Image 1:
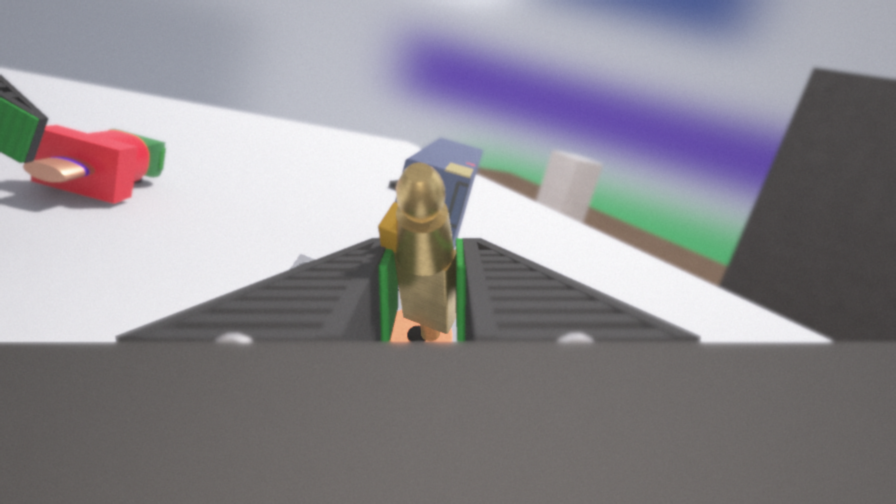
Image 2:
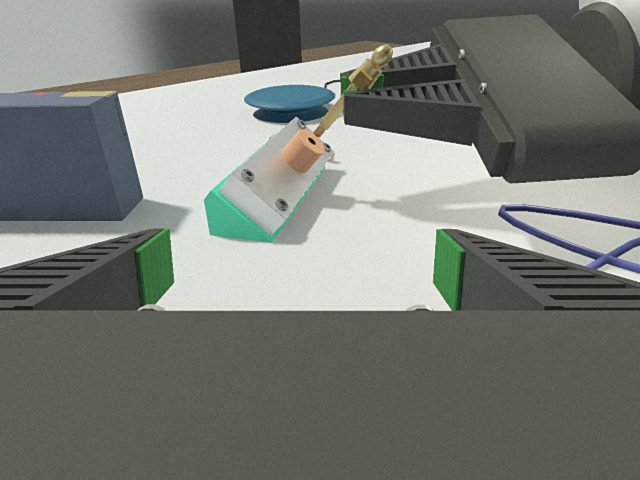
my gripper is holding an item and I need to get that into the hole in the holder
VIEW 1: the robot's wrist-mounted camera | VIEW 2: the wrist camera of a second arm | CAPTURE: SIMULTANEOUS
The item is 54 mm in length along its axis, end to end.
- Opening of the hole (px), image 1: (417, 334)
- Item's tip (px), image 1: (430, 333)
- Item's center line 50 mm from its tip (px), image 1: (420, 188)
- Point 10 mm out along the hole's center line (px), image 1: (415, 314)
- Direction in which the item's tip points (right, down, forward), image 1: [0.01, 0.59, 0.81]
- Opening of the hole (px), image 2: (312, 141)
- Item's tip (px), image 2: (316, 134)
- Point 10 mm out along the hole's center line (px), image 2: (324, 126)
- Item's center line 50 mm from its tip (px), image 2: (383, 54)
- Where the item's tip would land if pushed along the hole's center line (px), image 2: (313, 138)
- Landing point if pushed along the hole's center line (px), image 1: (431, 338)
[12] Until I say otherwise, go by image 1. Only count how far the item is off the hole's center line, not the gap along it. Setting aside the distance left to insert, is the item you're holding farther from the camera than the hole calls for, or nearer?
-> Nearer
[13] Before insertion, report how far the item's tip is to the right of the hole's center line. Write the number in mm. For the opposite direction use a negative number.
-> +3.1
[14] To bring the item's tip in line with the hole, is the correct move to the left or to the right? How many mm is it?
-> Left, 3.1 mm
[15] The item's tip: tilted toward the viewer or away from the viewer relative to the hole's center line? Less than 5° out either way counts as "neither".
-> neither
